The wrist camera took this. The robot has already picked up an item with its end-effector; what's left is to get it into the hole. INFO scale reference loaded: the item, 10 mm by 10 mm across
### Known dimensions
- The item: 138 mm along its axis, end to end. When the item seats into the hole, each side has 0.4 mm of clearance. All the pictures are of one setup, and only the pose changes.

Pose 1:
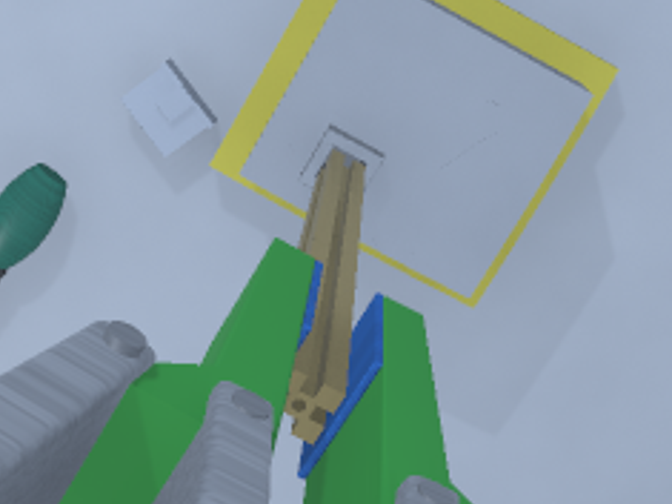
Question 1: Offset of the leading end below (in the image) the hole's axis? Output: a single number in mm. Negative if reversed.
0
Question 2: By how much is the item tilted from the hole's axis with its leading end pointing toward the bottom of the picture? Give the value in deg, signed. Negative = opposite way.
0
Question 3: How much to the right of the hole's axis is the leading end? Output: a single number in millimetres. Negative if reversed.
0

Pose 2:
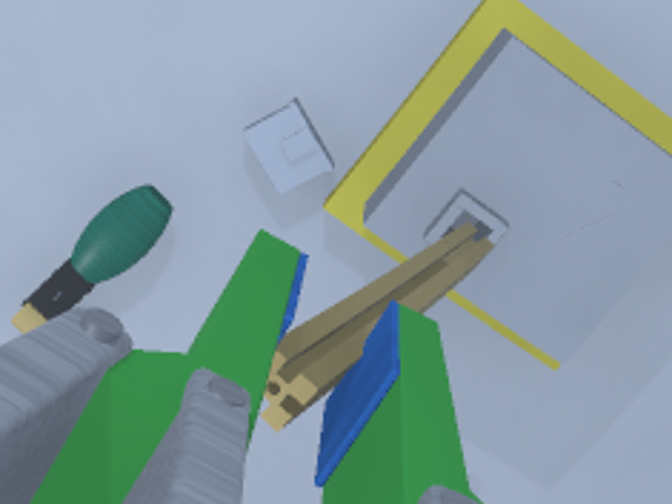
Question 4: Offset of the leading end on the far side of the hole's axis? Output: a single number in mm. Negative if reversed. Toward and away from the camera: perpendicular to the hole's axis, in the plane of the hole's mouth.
0
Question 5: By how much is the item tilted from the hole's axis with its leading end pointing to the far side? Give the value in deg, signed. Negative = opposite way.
13
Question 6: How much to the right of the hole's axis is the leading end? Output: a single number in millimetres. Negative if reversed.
0

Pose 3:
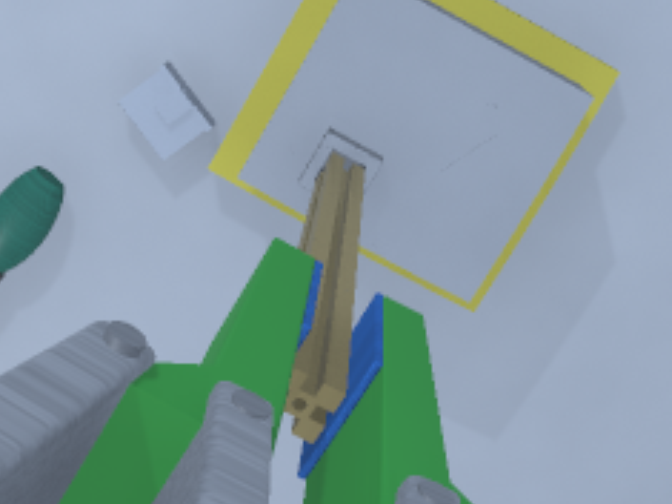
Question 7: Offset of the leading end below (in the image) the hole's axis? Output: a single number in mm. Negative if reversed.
0
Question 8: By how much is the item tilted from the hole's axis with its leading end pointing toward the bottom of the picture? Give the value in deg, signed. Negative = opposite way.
0
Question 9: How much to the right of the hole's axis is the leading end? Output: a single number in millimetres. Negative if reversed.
0

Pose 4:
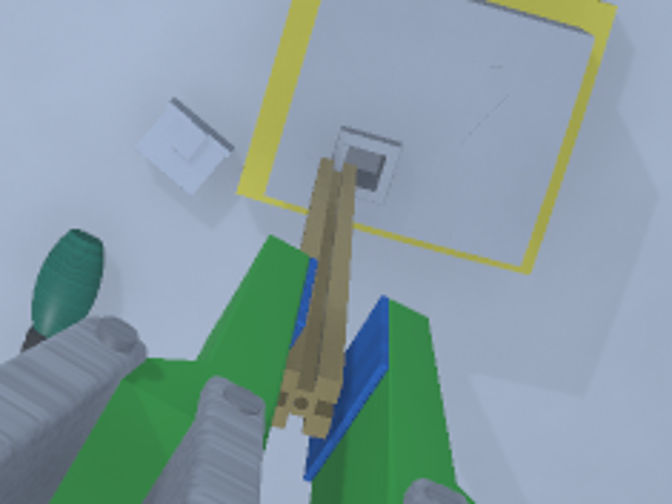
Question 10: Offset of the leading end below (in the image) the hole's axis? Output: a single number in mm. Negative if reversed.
3
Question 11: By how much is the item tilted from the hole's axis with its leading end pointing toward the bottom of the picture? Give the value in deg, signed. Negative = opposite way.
1
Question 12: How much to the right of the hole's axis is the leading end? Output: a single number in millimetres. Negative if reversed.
-8

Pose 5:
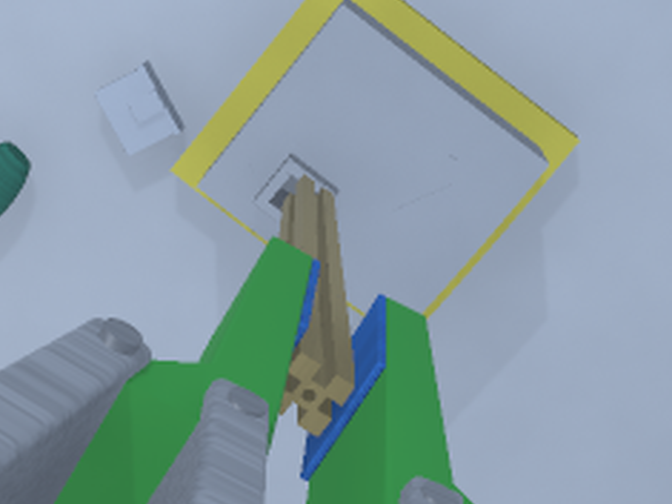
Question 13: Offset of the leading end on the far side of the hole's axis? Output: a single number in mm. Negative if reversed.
-4
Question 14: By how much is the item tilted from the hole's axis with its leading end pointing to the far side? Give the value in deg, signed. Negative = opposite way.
5
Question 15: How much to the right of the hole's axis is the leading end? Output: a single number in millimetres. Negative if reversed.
3

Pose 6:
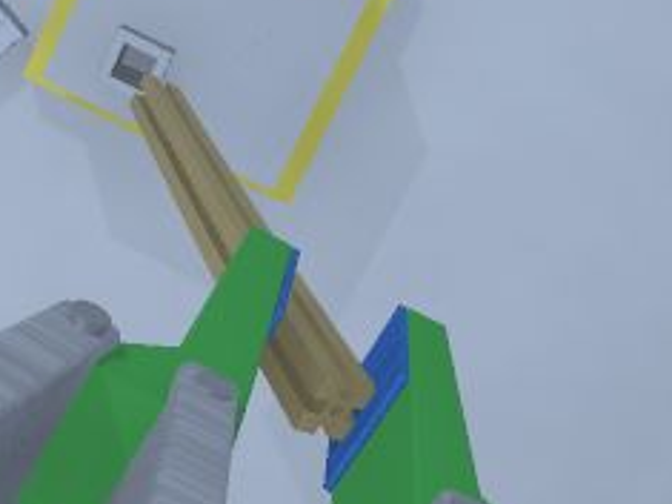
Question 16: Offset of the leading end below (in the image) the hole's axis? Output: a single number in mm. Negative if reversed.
3
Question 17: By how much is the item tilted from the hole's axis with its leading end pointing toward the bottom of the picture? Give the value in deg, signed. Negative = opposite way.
-8
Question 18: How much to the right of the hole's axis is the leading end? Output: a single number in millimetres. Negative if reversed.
9

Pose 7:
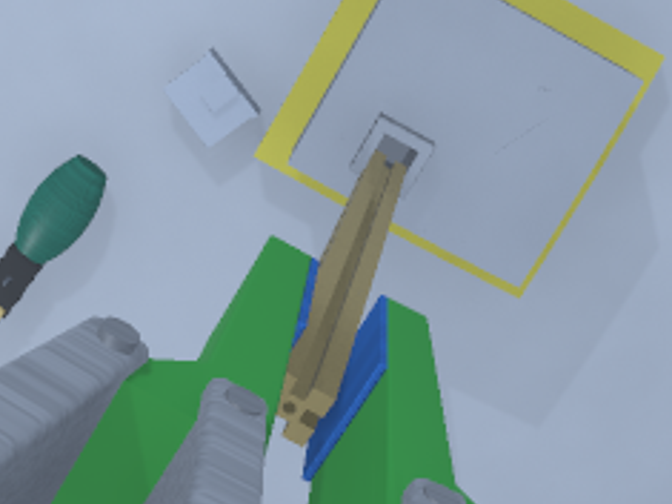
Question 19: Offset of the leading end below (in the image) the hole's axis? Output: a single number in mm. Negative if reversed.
4
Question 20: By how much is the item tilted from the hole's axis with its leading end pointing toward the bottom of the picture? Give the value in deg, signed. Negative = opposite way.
0
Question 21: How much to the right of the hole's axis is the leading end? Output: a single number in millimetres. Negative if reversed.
-3

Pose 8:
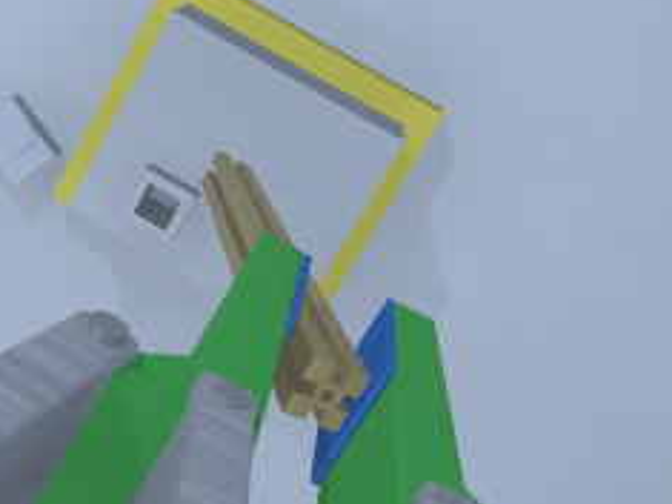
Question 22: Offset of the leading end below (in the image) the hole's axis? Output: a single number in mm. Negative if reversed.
-14
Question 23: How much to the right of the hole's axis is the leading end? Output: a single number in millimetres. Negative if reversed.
22
